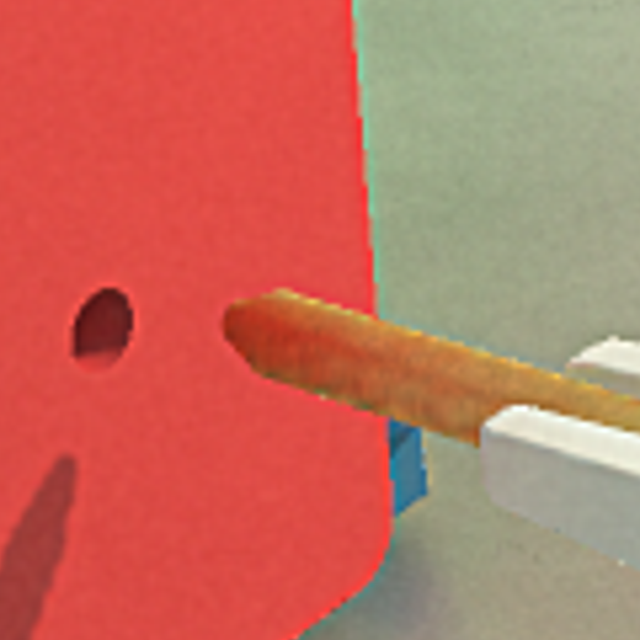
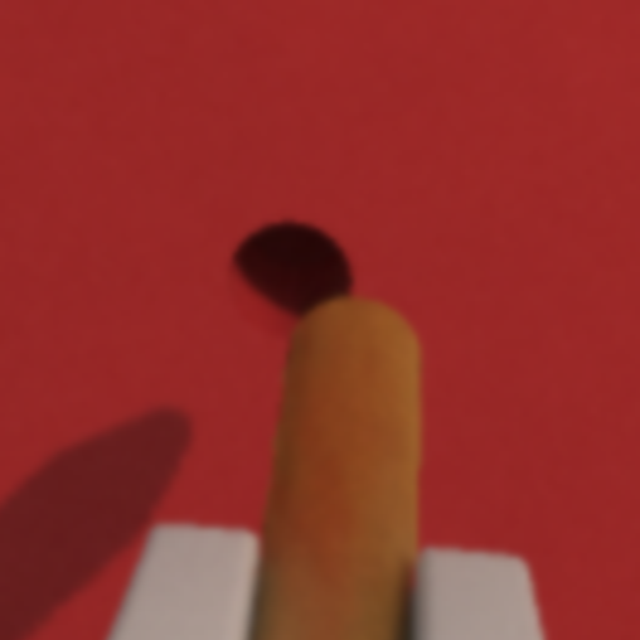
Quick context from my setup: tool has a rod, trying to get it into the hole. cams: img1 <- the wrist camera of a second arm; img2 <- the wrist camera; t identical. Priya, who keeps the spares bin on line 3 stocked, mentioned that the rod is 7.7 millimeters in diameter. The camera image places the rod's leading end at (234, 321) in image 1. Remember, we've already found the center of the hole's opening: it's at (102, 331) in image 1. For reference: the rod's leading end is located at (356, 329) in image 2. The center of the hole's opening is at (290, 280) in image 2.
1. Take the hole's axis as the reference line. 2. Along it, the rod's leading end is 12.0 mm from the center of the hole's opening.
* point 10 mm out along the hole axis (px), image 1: (187, 358)
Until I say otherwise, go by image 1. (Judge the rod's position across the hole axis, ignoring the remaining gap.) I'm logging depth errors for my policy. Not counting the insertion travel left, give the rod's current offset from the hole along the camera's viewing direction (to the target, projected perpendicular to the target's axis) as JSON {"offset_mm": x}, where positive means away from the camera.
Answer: {"offset_mm": 2.2}
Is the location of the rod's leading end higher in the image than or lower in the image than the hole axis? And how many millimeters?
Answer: 4.4 mm higher
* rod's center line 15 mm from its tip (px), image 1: (369, 364)
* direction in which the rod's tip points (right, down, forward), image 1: [-0.79, -0.27, 0.56]
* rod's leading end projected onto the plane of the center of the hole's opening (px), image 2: (362, 254)
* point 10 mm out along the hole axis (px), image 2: (280, 343)
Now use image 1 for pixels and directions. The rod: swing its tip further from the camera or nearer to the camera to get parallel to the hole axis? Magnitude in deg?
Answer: 0°
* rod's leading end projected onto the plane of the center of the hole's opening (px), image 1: (132, 288)
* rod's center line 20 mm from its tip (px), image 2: (343, 480)
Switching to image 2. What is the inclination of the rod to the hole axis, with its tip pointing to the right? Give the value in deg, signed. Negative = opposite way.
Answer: 0
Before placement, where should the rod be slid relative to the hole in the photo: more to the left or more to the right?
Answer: It should be slid more to the left.
